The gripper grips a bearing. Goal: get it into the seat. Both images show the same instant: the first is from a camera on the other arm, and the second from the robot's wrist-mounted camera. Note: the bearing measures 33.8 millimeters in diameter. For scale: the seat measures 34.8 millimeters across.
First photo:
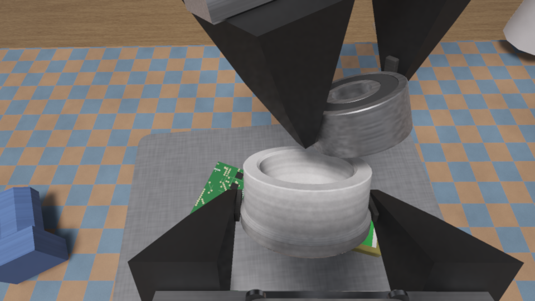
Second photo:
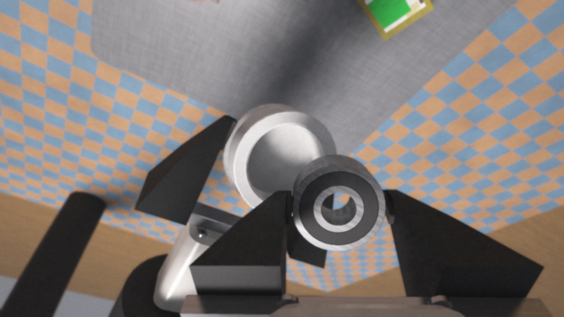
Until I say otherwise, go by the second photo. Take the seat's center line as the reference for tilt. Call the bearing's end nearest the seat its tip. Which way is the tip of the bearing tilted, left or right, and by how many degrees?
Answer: Right, 21 degrees

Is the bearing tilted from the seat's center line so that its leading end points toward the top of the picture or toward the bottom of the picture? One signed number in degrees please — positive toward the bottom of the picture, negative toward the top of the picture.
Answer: 0

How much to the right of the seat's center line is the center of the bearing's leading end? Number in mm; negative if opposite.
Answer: 15

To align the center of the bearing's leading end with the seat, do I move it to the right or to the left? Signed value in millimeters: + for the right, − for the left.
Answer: -15

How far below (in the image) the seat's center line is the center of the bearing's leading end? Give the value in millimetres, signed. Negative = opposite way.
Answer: 10

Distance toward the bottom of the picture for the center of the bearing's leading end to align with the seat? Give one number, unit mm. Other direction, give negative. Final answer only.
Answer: -10
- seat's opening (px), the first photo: (306, 163)
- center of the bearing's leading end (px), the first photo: (359, 130)
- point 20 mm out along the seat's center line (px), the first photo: (308, 110)
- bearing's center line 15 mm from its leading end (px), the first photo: (351, 91)
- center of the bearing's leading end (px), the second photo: (333, 194)
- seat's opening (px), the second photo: (288, 165)
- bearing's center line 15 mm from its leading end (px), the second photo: (338, 209)
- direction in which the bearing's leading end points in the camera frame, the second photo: [0.05, -0.24, 0.97]
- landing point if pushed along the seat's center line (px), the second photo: (320, 185)
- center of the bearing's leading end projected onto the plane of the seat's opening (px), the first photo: (356, 165)

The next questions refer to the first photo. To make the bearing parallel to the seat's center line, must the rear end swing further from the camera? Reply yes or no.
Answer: yes
